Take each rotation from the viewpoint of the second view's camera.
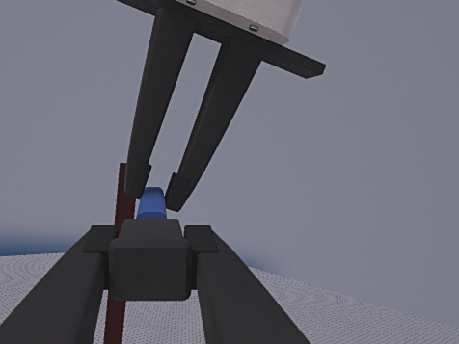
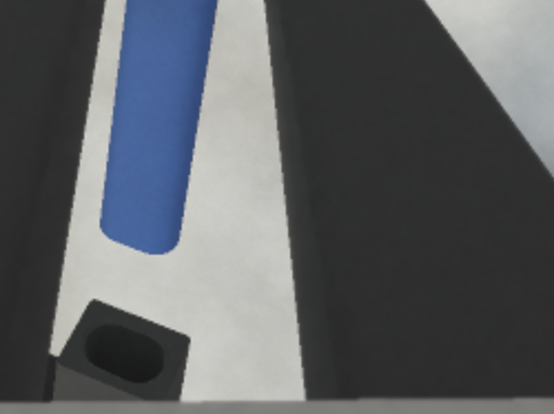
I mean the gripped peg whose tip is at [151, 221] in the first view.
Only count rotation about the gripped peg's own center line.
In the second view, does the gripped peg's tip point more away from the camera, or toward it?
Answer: Away
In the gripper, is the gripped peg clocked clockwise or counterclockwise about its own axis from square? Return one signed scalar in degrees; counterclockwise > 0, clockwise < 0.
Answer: -19
